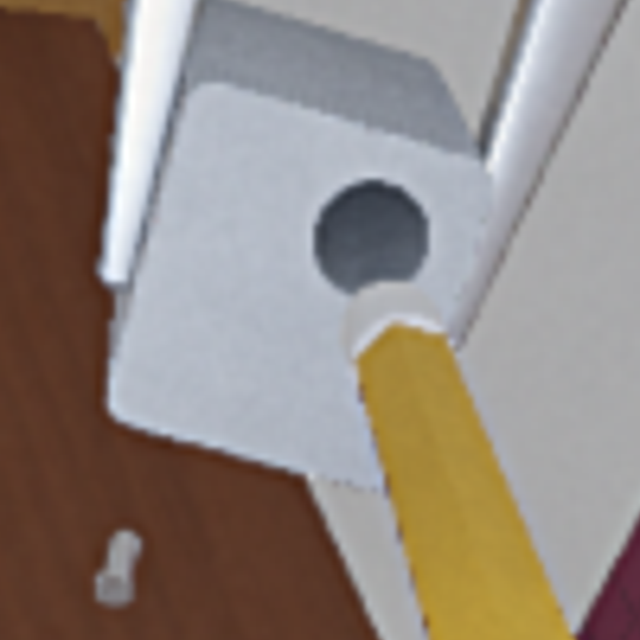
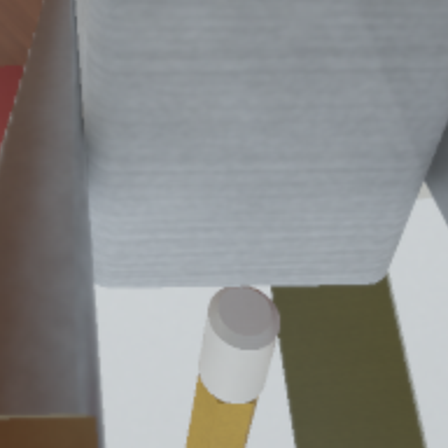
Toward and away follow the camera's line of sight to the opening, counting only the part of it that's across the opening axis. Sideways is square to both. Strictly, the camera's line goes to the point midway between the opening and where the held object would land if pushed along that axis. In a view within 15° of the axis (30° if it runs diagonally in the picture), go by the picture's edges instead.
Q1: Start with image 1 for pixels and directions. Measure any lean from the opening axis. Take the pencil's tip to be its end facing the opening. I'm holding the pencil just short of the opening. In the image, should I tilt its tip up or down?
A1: Up
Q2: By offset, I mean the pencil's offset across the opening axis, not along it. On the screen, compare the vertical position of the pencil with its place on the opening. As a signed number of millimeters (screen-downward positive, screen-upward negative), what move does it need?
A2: -1.6 mm
